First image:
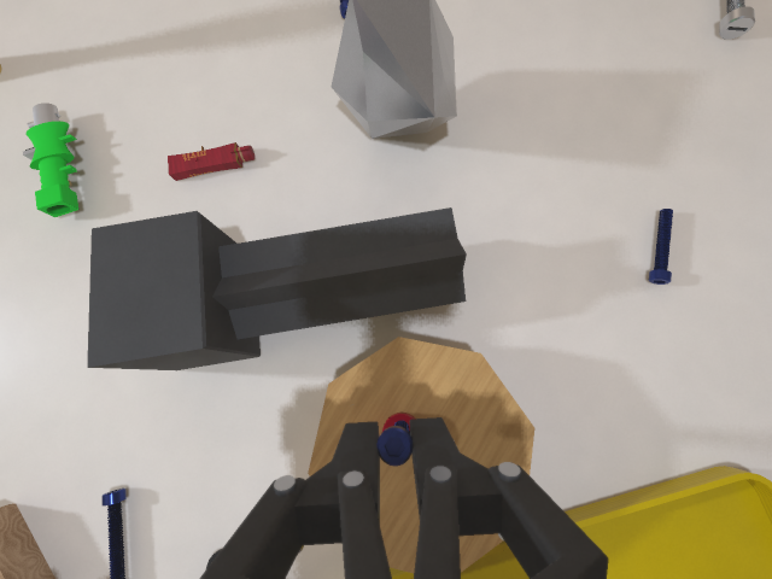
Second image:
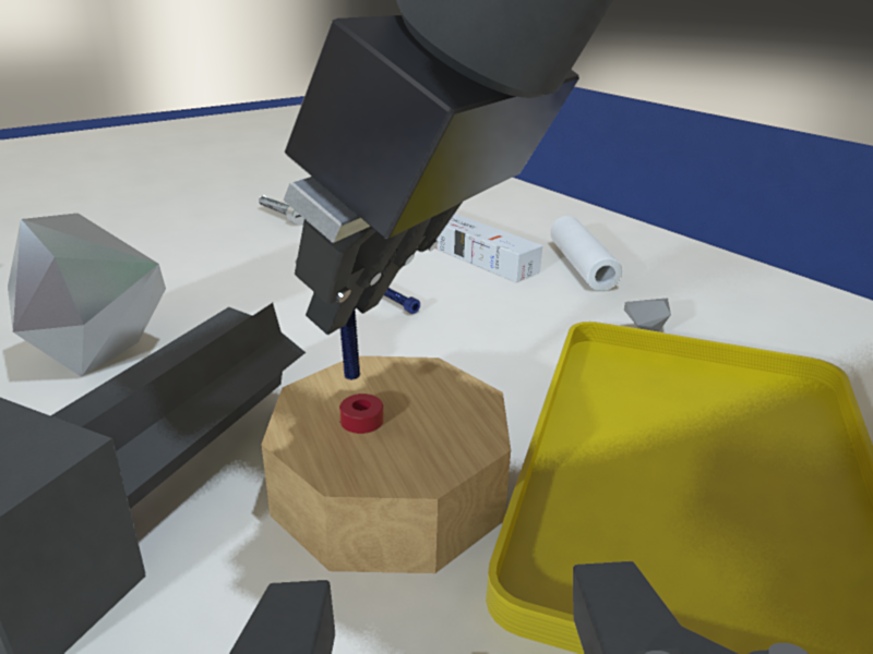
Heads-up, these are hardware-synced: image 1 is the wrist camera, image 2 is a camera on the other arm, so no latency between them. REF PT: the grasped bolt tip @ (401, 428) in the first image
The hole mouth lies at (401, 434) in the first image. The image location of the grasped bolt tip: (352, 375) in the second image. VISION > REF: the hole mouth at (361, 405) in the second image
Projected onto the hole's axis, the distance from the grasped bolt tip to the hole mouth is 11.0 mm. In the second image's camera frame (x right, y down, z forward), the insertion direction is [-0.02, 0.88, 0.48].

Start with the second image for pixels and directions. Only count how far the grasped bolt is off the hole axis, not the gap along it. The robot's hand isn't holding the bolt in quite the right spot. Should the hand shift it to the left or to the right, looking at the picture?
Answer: It should shift it to the right.

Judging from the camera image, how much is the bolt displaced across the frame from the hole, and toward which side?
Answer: 3 mm toward the left

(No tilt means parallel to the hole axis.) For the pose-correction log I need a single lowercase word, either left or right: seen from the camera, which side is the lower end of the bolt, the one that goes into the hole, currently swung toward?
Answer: right

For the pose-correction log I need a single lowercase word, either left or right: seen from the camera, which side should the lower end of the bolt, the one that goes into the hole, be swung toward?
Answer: left

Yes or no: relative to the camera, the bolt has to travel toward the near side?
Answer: Yes

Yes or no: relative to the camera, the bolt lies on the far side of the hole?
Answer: Yes
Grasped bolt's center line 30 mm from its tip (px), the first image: (396, 441)
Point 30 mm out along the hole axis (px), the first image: (401, 449)
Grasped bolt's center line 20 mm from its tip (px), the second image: (348, 326)
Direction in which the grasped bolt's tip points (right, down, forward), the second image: [0.01, 0.87, 0.50]
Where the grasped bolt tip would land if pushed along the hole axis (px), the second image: (353, 401)
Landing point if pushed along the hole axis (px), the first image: (401, 424)
